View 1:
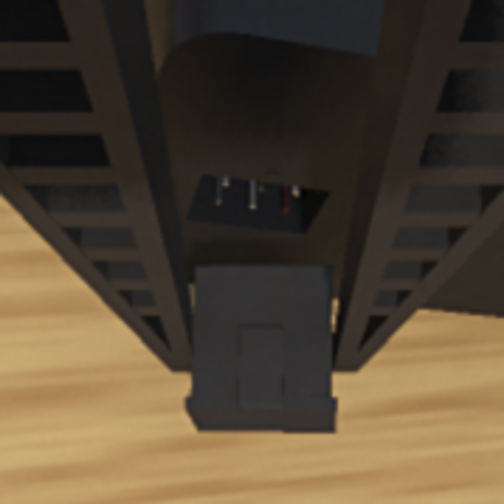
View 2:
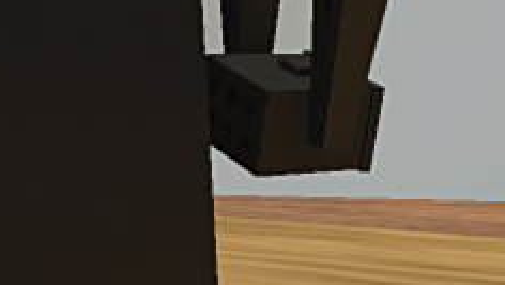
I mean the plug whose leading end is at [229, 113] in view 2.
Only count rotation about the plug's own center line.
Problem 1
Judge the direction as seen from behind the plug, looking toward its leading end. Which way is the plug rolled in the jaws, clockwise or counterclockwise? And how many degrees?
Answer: Counterclockwise, 4°
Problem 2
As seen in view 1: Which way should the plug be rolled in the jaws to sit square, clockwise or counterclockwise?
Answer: Clockwise
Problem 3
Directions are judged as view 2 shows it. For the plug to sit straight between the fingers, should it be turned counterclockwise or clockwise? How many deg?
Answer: Counterclockwise, 4°
